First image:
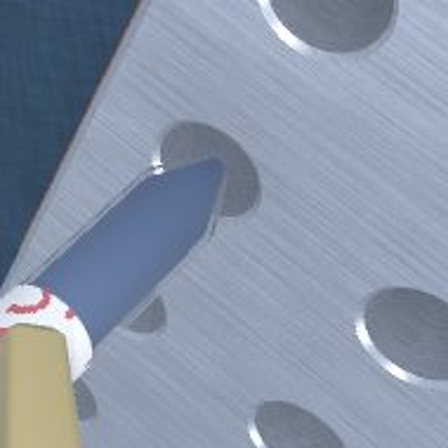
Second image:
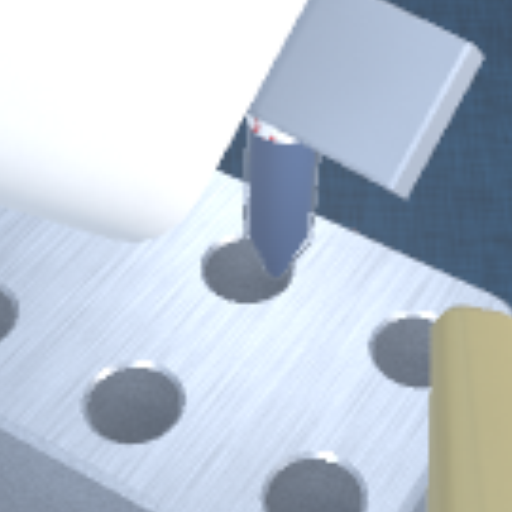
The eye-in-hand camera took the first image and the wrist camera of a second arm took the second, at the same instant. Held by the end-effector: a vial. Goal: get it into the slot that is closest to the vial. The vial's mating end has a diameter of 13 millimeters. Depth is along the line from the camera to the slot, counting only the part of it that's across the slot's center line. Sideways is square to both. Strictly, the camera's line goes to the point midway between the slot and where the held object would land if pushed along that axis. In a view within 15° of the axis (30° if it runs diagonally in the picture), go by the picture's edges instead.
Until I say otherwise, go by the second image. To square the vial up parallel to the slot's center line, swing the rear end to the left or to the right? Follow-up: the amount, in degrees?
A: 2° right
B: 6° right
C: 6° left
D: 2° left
D
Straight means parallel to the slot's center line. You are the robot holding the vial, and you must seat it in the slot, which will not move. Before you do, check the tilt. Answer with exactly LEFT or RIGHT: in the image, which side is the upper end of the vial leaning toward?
RIGHT
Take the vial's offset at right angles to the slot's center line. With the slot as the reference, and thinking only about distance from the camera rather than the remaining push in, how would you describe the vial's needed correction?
Further from the camera
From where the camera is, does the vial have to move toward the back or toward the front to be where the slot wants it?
back
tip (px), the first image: (219, 164)
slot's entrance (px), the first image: (205, 174)
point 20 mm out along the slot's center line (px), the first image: (131, 253)
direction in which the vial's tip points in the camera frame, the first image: [0.63, -0.51, 0.58]
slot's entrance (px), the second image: (247, 267)
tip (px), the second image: (275, 274)
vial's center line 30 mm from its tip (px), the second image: (282, 158)
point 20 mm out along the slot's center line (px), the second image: (246, 195)
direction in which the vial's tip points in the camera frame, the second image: [-0.08, 0.68, 0.73]
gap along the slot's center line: 4 mm
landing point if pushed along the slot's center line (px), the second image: (275, 286)
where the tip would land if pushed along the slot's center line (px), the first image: (231, 150)
